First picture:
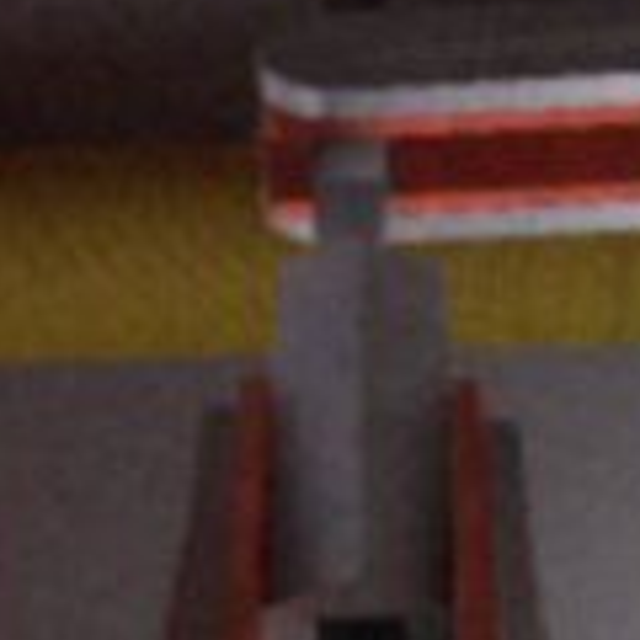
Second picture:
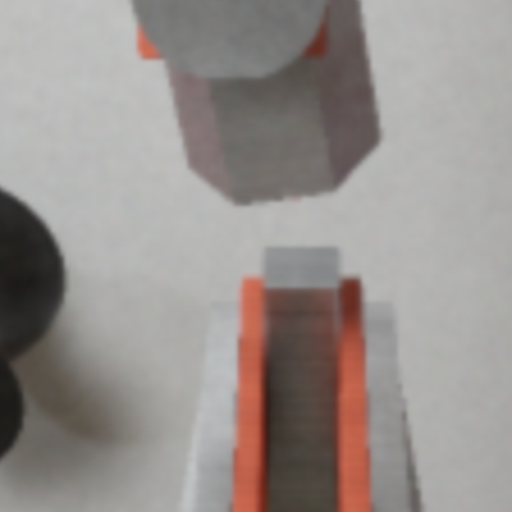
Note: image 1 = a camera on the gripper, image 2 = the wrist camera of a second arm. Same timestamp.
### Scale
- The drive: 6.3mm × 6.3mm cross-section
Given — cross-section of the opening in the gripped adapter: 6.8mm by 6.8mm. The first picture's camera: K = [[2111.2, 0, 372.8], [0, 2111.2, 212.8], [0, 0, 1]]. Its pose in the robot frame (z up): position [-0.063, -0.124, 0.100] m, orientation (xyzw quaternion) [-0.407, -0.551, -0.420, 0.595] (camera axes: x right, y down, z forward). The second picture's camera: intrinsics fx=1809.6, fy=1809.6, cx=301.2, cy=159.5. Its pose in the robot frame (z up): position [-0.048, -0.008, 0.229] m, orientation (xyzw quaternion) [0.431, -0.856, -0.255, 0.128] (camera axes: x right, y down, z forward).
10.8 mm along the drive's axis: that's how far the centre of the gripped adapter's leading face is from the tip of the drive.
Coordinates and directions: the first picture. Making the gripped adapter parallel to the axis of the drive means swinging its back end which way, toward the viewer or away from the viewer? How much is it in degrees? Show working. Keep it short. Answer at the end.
Leading end at [358, 298]
30 mm back along its center line: [358, 608]
If it were straight, that would be at [352, 562]
The difference has a component of 49.7 px away from the viewer
At about 10.27 px/mm, that's 49.7 / 10.27 = 4.8 mm
Its back end leans asin(4.8 / 30) = 9° that way, so its leading end points toward the viewer
Final answer: toward, 9 degrees

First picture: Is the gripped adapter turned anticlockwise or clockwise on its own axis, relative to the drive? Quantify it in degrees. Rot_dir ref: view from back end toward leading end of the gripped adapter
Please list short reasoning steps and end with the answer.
Across its leading end, its midline runs from [274, 298] to [441, 299]
Matched to the drive, that would run from [274, 298] to [441, 299]
So it's rolled about 0°
Final answer: 0 degrees

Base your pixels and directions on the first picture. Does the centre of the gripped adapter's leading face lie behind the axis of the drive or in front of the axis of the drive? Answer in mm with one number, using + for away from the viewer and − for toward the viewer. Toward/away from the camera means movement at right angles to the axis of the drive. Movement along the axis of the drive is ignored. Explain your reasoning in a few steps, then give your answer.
The first picture: leading end at [358, 298], drive at [350, 209]
The second picture: leading end at [285, 157], drive at [301, 266]
Let g be the gap along the axis, d the offset away from the first picture's camera, and s the offset to the right in the first picture
s ≈ 0.9 mm
In the first picture it looks 7.2 mm out along the axis: 0.57 g + 0.82 d = 7.2
In the second picture it looks 8.6 mm out along the axis: 0.84 g + 0.01 d - 0.54 s = 8.6
Solving: g = 10.8 mm, d = 1.3 mm
Final answer: +1.3
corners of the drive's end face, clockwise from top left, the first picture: [312, 177], [388, 179], [386, 240], [312, 239]
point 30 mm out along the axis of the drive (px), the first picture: [342, 445]
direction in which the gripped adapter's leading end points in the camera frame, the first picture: [-0.01, -0.70, 0.72]
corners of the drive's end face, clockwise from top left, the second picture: [263, 246], [339, 246], [340, 287], [262, 287]
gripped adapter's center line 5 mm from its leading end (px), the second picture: [275, 102]
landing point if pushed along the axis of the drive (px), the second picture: [286, 272]
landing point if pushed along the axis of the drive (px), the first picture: [360, 222]
